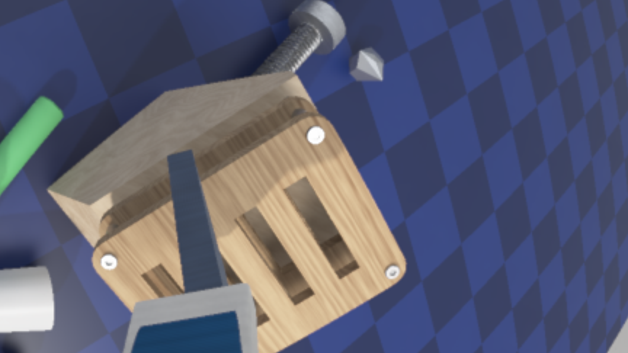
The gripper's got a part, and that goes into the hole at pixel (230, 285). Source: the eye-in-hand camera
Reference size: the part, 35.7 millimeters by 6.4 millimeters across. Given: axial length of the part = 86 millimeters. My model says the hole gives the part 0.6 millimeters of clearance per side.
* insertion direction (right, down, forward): [-0.11, -0.36, 0.92]
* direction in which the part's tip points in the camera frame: [-0.15, -0.45, 0.88]

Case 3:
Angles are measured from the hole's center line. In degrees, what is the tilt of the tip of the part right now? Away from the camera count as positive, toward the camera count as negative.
-6°

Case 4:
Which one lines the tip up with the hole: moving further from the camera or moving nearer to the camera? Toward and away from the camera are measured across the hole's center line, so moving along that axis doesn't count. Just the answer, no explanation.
further

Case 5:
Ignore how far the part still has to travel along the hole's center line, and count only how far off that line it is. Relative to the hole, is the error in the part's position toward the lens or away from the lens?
Toward the lens
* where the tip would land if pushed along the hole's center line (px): x=194, y=197

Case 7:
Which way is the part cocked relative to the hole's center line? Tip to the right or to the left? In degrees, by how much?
left, 2°

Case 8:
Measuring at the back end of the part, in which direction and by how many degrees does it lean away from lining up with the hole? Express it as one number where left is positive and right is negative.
-2°

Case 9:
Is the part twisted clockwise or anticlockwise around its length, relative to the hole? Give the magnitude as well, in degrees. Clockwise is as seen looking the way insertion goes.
clockwise, 19°
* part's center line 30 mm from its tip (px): x=210, y=281
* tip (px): x=196, y=212
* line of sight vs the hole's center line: 33°
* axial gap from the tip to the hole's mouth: 10 mm
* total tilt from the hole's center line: 6°
